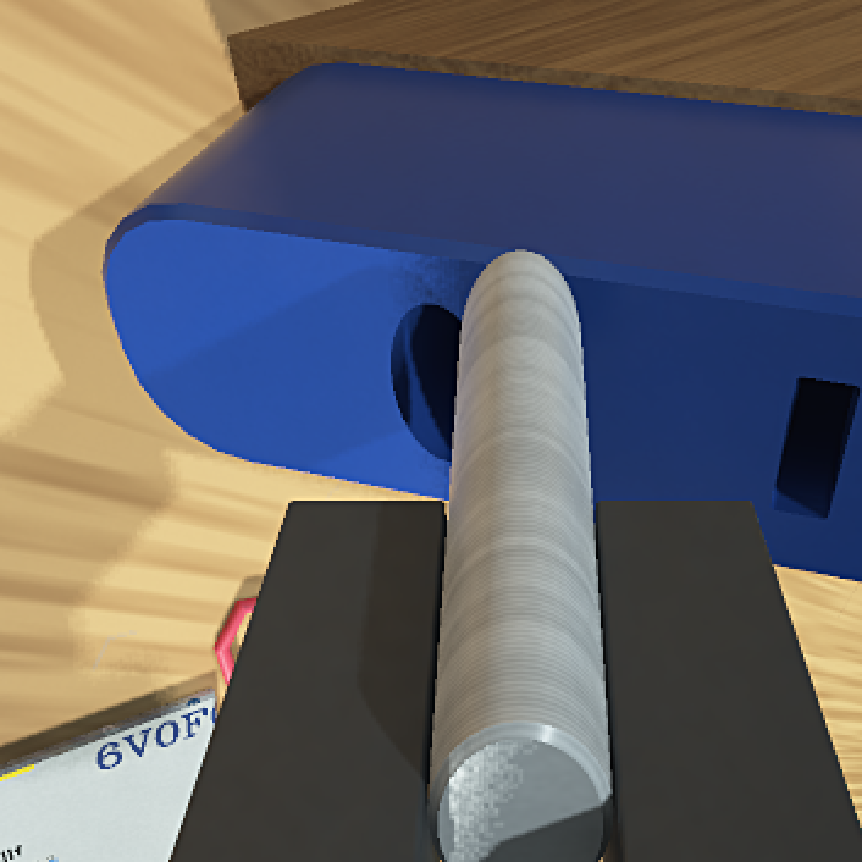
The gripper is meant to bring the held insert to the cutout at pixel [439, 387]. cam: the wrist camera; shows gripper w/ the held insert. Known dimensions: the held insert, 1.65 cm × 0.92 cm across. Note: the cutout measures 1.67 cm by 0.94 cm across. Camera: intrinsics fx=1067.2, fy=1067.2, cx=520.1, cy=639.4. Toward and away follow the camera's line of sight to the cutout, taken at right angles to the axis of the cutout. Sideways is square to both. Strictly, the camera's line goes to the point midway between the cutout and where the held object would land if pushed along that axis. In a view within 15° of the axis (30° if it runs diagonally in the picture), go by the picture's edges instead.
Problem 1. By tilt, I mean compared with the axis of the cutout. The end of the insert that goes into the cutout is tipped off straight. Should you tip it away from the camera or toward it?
toward

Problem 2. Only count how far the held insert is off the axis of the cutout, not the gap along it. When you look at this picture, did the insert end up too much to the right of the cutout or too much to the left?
right

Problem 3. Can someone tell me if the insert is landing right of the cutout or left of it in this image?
It's landing right of it.

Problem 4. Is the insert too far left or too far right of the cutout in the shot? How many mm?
Right, 4.0 mm

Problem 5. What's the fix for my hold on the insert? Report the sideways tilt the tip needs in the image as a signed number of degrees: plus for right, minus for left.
15°

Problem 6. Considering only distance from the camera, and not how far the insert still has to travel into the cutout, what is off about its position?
It is too close to the camera

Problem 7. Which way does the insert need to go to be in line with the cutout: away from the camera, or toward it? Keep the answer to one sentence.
It needs to go away from the camera.
